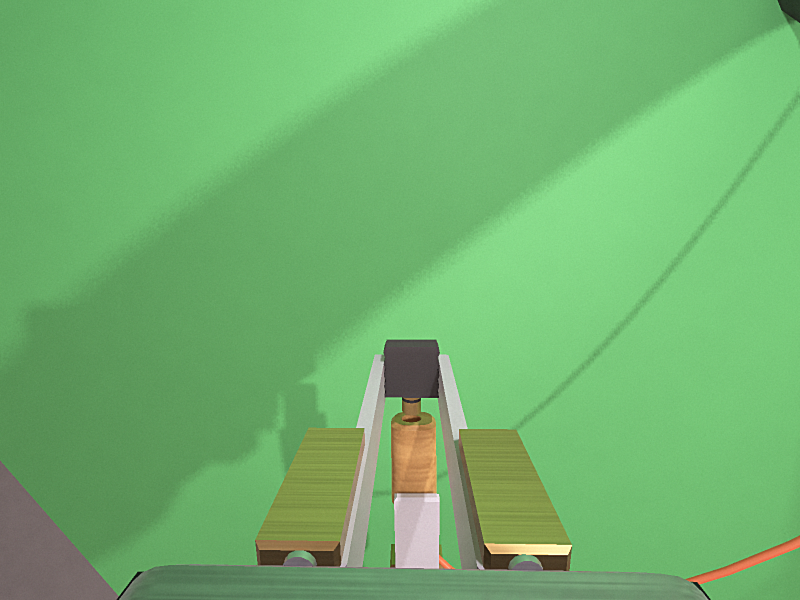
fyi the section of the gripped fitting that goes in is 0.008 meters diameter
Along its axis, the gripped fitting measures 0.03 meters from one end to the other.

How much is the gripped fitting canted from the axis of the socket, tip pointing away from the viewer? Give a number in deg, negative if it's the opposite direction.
+7.7
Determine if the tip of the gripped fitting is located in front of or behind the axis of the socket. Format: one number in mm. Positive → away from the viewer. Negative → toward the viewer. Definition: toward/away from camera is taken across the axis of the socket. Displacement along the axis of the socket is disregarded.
-8.9
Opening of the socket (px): (411, 418)
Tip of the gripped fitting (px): (411, 411)
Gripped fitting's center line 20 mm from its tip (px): (411, 366)
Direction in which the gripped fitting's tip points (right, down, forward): [0.01, 0.98, 0.21]
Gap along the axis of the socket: 6.5 mm
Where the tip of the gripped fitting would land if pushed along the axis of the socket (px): (411, 426)
